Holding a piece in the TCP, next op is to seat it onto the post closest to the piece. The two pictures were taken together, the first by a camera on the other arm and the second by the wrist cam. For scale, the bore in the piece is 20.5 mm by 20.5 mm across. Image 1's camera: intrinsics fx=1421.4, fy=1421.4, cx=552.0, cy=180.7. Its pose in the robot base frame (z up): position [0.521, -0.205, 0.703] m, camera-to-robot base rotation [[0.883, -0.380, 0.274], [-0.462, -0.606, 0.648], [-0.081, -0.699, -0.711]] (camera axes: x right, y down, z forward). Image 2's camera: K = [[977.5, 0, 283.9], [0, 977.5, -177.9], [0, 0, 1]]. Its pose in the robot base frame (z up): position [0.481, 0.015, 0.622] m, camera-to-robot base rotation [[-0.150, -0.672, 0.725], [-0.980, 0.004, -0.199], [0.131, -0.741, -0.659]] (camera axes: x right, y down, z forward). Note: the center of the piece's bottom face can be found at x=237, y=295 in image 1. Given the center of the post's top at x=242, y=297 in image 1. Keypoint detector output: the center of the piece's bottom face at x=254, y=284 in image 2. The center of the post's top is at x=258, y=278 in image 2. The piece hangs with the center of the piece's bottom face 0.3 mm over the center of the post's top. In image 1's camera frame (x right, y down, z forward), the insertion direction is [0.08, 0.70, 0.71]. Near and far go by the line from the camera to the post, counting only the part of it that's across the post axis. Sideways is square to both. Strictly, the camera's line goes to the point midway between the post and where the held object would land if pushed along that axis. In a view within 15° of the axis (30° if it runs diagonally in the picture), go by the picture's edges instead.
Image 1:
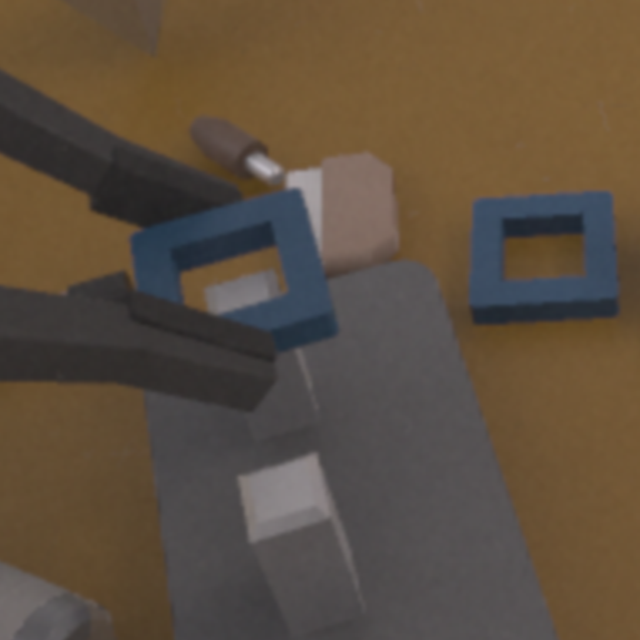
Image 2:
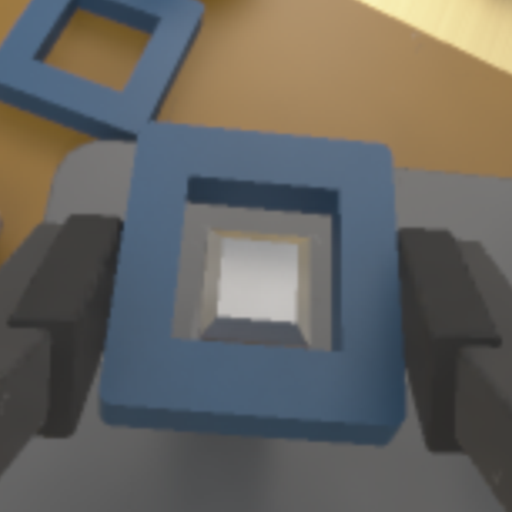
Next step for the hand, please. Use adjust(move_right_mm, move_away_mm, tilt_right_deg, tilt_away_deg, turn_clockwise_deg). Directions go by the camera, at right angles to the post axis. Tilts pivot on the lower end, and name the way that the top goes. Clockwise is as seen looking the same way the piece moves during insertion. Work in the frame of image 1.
adjust(0.8, -0.6, 0, 0, 0)

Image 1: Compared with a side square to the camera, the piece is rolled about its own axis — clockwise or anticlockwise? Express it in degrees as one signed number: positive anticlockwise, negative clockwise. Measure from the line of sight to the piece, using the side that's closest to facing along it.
-6.8
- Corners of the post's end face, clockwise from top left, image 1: x=213, y=286, x=263, y=272, x=271, y=308, x=220, y=323
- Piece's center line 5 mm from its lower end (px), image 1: x=230, y=279
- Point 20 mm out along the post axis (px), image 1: x=217, y=229
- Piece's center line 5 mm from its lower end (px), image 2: x=258, y=267
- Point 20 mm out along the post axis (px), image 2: x=277, y=206
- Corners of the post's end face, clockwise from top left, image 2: x=223, y=237, x=297, y=244, x=296, y=322, x=217, y=315
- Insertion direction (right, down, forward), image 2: [-0.13, 0.74, 0.66]
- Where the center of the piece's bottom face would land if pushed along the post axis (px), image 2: x=254, y=285
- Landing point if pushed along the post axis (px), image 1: x=237, y=296
